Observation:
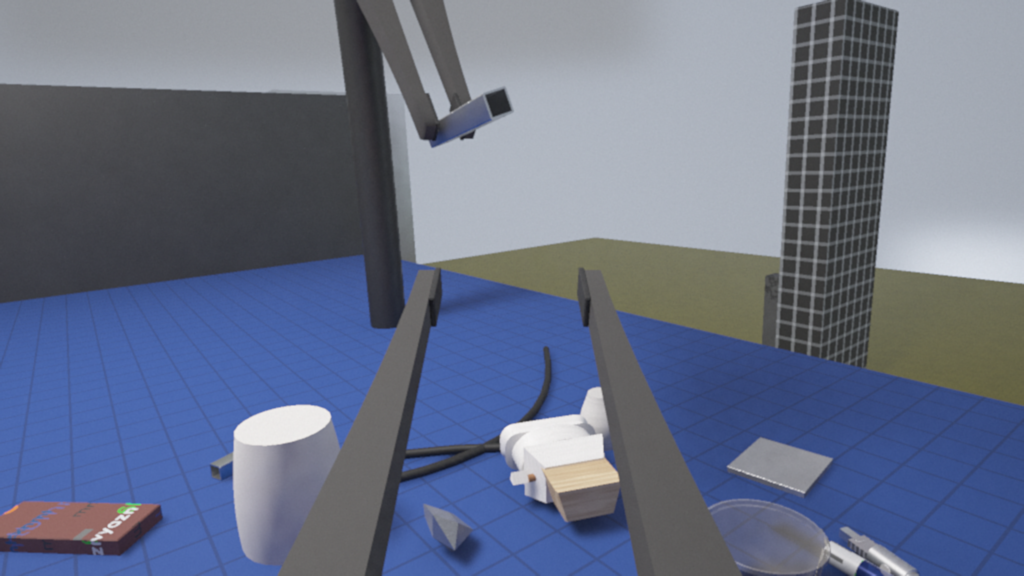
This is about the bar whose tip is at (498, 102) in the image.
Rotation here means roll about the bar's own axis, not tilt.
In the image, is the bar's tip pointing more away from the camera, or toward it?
toward
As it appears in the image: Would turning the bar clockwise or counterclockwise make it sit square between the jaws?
clockwise
